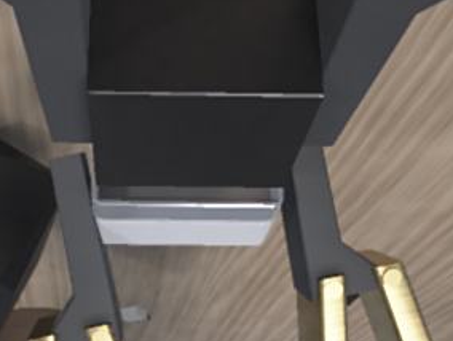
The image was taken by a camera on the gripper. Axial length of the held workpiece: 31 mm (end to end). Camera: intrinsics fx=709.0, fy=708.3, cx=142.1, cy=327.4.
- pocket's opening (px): (186, 138)
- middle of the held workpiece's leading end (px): (188, 126)
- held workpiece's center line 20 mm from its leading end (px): (197, 63)
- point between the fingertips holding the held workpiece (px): (192, 94)
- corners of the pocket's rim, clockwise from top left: (98, 77), (271, 80), (278, 202), (96, 200)
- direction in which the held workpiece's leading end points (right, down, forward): [-0.02, 0.28, 0.96]
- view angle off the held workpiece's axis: 32.6 deg
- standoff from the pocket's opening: 25.7 mm
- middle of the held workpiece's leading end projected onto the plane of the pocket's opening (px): (179, 186)

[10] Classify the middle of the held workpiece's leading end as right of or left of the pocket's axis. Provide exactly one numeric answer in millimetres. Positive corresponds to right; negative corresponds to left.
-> 0.0

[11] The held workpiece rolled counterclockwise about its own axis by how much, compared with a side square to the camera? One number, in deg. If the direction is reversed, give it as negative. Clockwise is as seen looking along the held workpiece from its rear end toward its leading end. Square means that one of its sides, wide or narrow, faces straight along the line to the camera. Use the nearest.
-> 8.5

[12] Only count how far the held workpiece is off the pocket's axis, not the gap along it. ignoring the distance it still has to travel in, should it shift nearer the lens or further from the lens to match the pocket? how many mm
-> further from the lens, 13.1 mm

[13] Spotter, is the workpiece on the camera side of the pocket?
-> Yes

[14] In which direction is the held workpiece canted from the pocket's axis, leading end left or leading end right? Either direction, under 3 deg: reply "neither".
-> neither
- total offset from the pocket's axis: 13.1 mm
